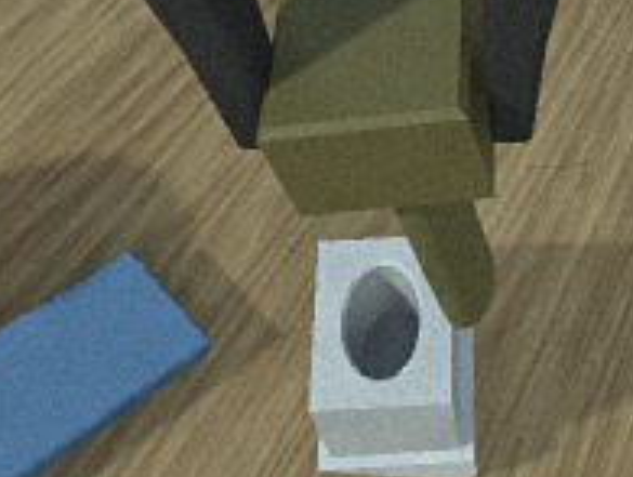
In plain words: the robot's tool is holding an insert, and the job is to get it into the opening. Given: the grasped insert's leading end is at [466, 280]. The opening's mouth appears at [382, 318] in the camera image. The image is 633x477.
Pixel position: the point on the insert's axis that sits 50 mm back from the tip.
[380, 76]

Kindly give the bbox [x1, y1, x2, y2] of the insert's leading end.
[441, 237, 492, 326]

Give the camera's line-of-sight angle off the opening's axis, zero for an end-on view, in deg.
28°

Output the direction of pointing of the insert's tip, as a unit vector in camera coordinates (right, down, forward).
[0.16, 0.56, 0.81]

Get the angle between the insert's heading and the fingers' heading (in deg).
8°

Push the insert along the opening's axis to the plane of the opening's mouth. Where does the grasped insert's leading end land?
[467, 286]

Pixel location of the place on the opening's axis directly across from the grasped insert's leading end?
[380, 313]

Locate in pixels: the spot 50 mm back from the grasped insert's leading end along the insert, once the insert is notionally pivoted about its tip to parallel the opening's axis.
[437, 79]

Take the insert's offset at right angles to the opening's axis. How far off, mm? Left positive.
-14.0 mm

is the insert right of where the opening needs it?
yes

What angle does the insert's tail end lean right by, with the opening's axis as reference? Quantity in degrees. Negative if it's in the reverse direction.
-8

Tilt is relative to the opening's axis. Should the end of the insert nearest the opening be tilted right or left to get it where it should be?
left

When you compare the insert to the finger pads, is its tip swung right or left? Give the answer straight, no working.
right

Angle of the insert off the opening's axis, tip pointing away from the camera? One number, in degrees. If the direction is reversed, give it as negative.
-3

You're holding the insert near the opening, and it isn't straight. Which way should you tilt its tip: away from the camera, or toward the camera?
away

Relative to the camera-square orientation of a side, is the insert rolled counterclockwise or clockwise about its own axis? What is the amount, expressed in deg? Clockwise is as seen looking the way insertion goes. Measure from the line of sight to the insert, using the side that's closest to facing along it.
clockwise, 21°

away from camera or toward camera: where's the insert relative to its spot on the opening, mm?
away from camera, 2.3 mm

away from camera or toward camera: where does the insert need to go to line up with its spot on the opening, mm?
toward camera, 2.3 mm
